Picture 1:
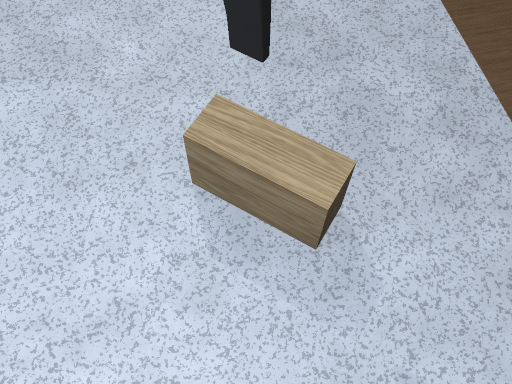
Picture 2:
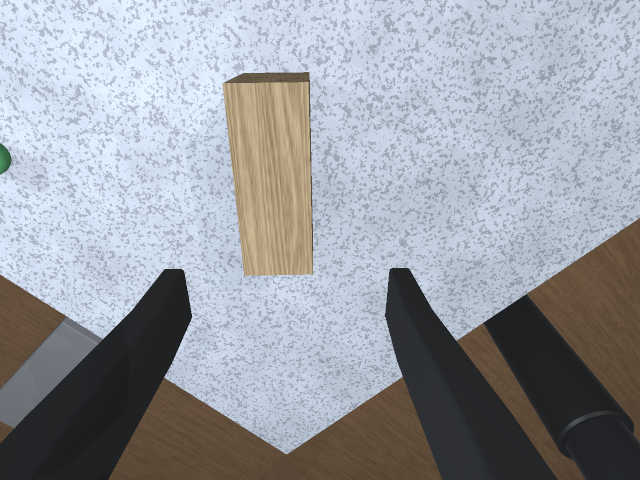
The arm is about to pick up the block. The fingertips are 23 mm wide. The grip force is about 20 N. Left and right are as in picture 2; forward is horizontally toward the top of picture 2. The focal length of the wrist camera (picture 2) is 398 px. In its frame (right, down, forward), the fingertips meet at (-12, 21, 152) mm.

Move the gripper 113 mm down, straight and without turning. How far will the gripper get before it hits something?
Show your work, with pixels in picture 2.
Path of the gripper's tip: (288, 294) to (298, 192)
Height above the table: 207 mm to 94 mm
Nothing is in the way.
Answer: All the way

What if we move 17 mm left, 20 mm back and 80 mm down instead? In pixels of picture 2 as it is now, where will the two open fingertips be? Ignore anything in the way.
(202, 244) and (333, 244)

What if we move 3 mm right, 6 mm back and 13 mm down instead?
(207, 290) and (389, 289)
